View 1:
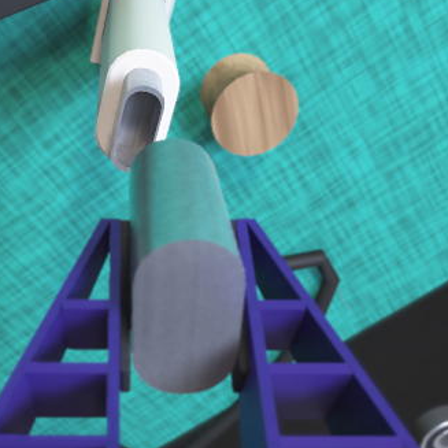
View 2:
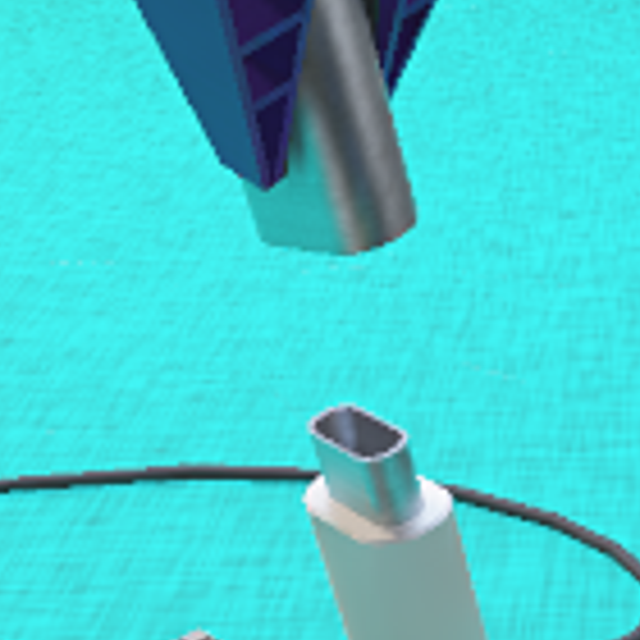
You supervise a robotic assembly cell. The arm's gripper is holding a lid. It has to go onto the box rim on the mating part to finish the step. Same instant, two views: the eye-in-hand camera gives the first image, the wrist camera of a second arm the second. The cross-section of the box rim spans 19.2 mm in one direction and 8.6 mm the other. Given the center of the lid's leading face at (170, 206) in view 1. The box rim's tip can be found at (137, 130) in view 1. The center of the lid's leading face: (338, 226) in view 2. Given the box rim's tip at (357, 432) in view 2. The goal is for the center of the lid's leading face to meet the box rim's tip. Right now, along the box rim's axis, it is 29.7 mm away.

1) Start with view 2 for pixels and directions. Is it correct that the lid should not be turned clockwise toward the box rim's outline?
No
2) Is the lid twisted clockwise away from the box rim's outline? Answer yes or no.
No
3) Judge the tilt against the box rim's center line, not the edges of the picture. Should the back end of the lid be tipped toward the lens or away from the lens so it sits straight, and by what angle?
Toward the lens, 2.0°
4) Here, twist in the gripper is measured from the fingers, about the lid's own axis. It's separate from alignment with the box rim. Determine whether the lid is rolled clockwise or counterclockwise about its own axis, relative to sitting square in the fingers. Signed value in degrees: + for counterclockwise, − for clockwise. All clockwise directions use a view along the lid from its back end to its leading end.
0.0
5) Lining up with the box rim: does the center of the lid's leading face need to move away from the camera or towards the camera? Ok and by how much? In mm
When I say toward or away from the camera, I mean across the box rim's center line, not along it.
2.1 mm towards
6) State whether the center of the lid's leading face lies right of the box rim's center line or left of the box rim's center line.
Right
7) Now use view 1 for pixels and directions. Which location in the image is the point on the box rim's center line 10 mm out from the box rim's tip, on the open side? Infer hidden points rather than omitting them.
(138, 150)
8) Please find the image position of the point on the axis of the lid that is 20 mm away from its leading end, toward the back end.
(178, 265)
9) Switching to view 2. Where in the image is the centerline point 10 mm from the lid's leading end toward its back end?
(317, 156)
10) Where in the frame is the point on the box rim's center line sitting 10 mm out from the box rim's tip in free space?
(339, 371)
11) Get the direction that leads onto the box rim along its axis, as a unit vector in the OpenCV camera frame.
[0.21, 0.74, 0.63]
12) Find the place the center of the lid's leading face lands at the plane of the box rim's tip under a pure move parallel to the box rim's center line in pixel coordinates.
(389, 415)
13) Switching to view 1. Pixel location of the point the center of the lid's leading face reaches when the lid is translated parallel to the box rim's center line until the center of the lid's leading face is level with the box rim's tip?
(162, 138)
